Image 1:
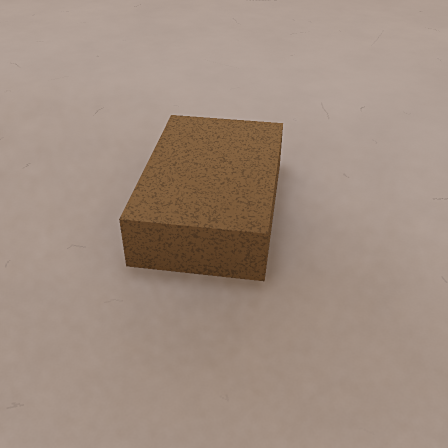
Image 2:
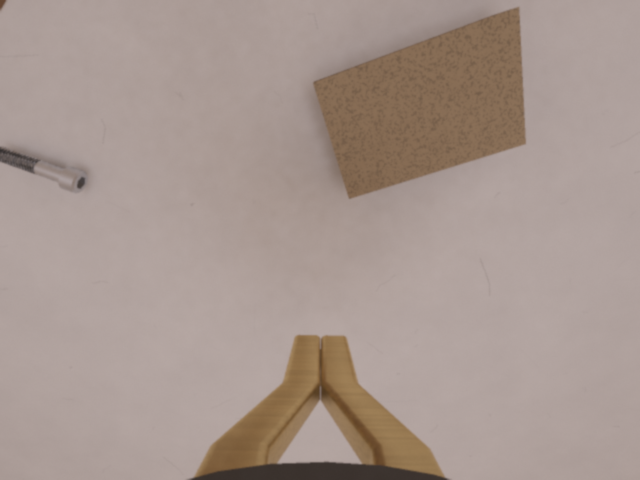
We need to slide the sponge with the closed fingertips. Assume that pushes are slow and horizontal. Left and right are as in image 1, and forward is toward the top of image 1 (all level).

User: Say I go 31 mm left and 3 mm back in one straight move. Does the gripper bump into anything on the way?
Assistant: No
